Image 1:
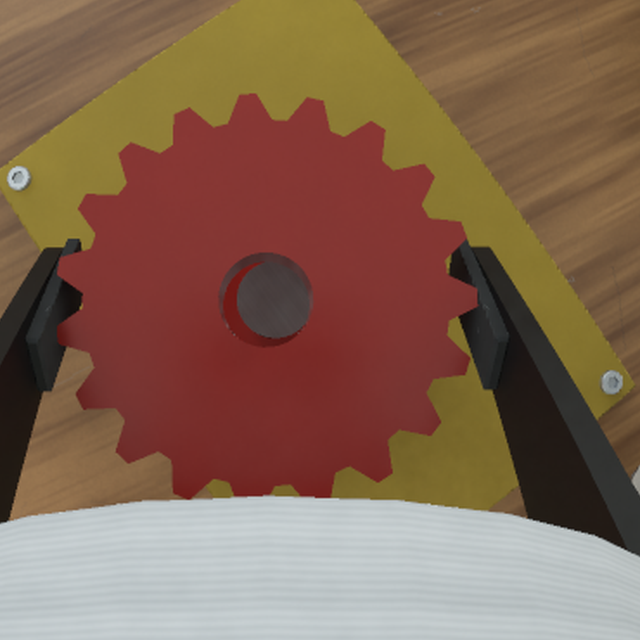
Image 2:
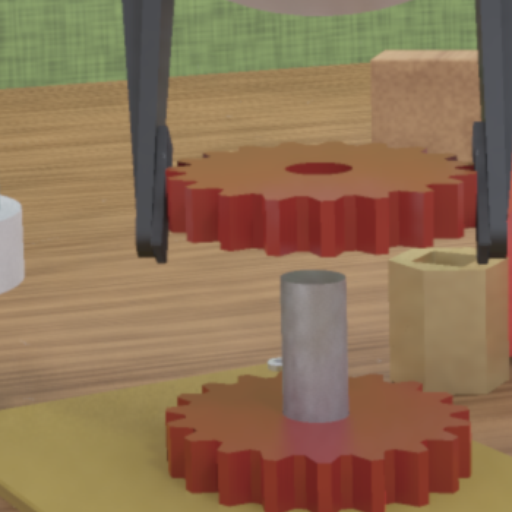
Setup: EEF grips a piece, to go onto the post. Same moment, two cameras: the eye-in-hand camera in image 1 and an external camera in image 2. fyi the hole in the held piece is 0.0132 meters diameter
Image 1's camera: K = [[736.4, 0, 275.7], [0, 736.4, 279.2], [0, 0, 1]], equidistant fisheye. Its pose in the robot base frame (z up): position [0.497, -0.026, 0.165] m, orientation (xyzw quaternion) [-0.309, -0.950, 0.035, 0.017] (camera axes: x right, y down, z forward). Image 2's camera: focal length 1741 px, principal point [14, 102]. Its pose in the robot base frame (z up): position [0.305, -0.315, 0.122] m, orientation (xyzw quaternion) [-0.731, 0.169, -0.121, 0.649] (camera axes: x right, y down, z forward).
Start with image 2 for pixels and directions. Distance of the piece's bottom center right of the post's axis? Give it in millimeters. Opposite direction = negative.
+1.5
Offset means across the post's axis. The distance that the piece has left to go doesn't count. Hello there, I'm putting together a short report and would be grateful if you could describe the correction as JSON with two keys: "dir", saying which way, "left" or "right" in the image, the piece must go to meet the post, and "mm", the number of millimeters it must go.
{"dir": "left", "mm": 1.5}
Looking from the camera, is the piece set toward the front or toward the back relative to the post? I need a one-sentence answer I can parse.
It is set toward the back.
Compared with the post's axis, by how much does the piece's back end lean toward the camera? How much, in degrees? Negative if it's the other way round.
+1
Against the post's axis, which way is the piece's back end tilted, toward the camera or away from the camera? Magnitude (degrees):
toward, 1 degree
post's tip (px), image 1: [275, 299]
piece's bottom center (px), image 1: [266, 304]
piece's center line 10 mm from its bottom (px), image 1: [265, 299]
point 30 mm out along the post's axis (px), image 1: [277, 287]
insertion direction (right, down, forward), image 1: [-0.01, 0.08, 1.00]
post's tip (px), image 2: [312, 277]
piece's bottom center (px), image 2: [319, 220]
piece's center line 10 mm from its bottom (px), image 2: [318, 170]
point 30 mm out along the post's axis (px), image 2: [309, 126]
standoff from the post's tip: 11.0 mm
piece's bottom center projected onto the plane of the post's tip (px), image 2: [320, 275]
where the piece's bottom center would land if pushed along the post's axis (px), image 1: [266, 307]
